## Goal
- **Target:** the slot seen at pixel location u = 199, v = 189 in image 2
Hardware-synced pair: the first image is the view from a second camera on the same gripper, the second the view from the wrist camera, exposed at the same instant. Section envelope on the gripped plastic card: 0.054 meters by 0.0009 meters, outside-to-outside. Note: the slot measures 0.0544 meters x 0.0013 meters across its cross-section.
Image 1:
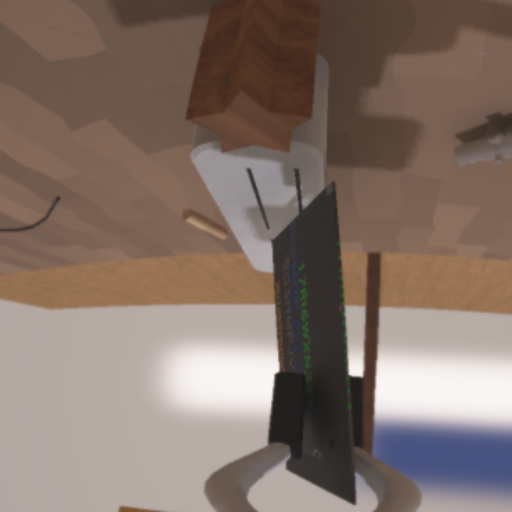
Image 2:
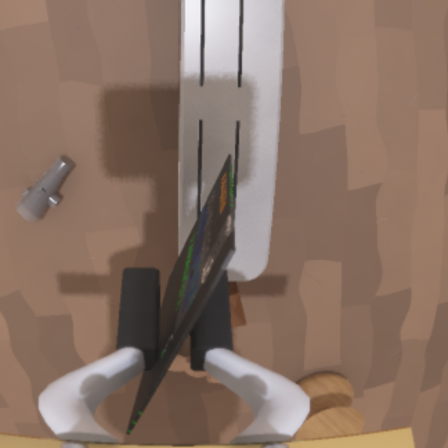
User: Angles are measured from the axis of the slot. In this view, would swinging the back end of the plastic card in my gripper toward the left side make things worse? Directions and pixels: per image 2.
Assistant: Yes

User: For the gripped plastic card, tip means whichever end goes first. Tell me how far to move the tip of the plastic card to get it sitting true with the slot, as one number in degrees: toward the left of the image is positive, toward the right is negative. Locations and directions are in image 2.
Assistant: 6.3°

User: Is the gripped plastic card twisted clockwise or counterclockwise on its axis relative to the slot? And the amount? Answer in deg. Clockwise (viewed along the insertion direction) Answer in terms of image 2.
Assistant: 23.1° clockwise

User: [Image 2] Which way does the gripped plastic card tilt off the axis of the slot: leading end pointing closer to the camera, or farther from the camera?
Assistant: farther

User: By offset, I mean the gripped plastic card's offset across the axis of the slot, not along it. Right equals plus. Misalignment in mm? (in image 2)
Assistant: -1.7 mm

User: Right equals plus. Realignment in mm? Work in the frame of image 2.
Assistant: 1.7 mm

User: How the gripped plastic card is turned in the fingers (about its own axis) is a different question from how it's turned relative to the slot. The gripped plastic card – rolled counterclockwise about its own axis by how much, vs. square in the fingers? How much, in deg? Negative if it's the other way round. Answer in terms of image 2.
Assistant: -23.1

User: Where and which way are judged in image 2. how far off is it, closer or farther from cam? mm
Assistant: farther, 8.5 mm

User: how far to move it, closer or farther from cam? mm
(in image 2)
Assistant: closer, 8.5 mm
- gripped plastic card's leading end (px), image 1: (298, 215)
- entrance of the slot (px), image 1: (300, 204)
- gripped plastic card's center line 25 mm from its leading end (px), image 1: (302, 290)
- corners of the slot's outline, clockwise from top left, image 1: (294, 170), (298, 170), (304, 229), (301, 229)
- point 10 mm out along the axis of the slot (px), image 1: (298, 231)
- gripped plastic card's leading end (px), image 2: (199, 217)
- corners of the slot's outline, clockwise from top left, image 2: (199, 122), (202, 122), (199, 251), (195, 251)
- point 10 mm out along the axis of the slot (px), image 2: (200, 197)
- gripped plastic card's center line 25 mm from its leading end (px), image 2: (194, 242)
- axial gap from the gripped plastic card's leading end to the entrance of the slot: 0.76 cm
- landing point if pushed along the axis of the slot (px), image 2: (198, 210)
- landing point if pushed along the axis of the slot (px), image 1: (299, 194)
